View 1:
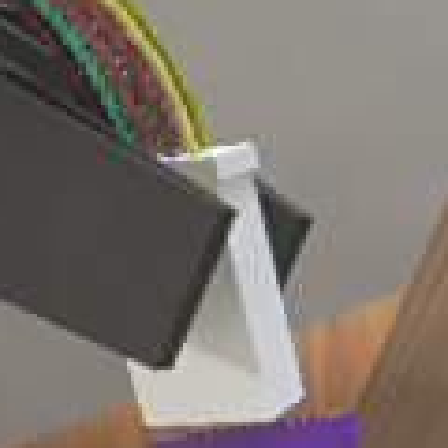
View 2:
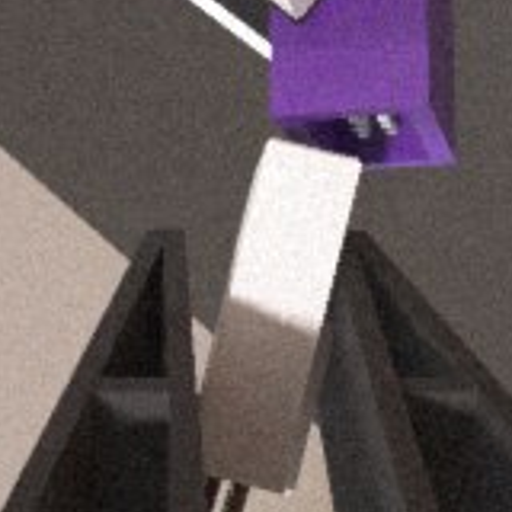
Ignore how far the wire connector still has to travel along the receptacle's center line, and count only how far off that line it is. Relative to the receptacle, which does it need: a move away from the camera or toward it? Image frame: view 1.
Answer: away
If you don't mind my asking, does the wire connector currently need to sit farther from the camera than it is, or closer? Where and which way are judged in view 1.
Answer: farther
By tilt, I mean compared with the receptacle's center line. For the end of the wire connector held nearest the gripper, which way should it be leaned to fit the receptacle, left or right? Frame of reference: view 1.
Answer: right
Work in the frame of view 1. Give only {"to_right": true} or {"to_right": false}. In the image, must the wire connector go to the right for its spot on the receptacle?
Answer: {"to_right": true}
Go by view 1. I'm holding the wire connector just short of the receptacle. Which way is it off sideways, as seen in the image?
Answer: Left.
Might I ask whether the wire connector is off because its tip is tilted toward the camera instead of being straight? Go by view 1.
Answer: No
